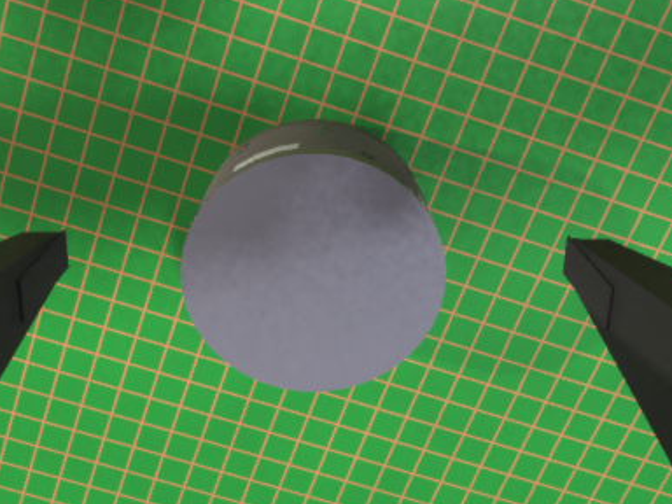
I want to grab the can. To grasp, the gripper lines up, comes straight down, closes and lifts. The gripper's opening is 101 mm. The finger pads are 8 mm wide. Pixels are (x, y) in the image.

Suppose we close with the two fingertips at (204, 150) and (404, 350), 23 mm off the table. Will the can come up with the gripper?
Yes
